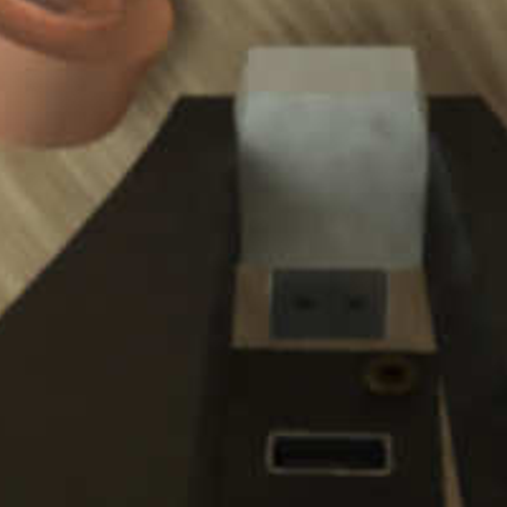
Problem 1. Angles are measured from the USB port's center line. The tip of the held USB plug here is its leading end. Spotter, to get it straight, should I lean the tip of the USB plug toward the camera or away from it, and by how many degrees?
Toward the camera, 5°

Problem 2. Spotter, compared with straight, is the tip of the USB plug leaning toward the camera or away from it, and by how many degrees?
Away from the camera, 5°

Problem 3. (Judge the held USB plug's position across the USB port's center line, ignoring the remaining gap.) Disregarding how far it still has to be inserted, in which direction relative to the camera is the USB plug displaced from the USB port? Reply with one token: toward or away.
away
